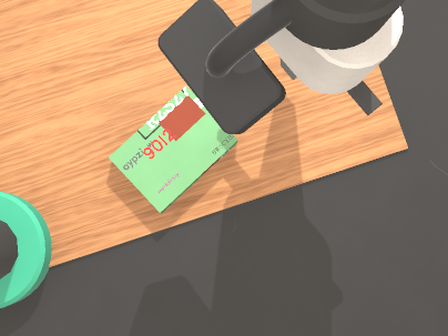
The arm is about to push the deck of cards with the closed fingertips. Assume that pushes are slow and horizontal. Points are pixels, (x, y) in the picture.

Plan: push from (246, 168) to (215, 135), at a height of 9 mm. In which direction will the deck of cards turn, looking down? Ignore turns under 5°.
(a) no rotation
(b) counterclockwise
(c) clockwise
b
